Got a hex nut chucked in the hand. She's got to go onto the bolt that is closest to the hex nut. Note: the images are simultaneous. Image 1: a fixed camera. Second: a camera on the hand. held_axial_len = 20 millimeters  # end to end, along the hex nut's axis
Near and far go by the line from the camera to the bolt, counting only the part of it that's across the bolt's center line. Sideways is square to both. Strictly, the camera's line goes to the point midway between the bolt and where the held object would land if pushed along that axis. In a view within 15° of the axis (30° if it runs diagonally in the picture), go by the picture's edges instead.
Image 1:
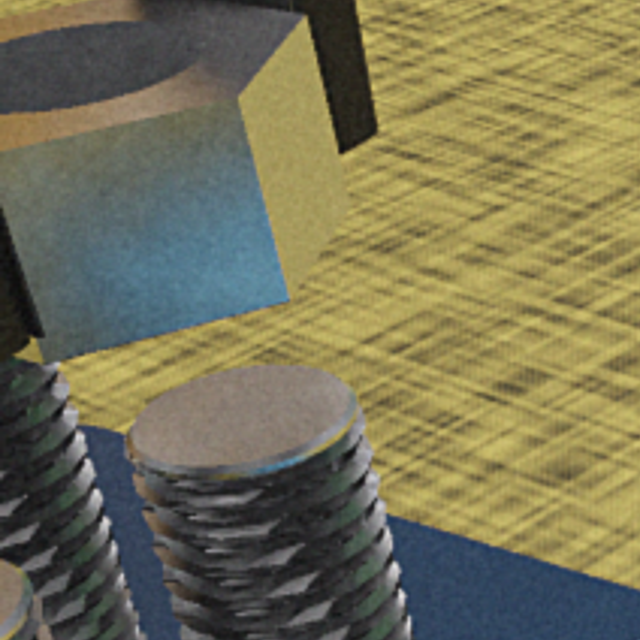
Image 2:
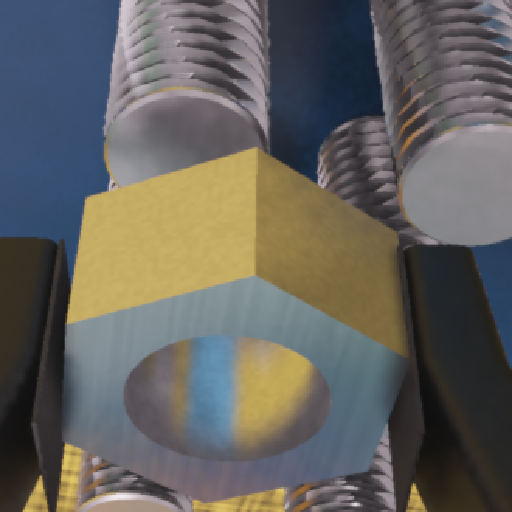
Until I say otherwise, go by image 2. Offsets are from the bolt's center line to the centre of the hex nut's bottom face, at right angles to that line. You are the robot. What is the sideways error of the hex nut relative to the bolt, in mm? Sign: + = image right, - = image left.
+7 mm
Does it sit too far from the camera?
Yes.
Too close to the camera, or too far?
Too far.
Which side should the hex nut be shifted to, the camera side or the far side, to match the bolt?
The camera side, 3 mm.
